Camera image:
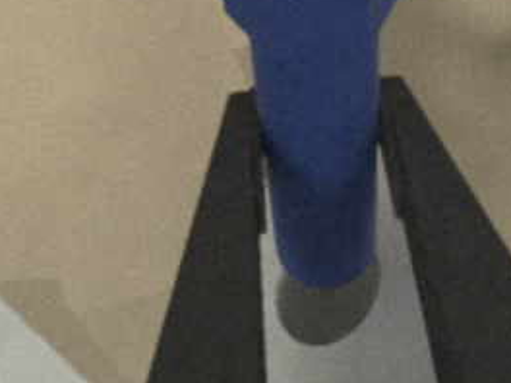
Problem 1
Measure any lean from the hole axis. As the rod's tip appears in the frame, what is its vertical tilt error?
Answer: Tip tilted down

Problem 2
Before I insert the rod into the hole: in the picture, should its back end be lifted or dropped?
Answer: Dropped

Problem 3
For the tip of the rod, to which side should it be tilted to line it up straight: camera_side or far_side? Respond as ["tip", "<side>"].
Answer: ["tip", "camera_side"]

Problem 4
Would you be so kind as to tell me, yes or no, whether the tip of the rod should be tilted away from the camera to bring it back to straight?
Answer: No

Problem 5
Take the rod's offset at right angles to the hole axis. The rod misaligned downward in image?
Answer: No

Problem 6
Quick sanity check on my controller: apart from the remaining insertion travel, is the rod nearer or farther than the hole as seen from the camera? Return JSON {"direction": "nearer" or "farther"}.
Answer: {"direction": "nearer"}

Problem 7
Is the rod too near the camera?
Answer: Yes

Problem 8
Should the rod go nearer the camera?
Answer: No
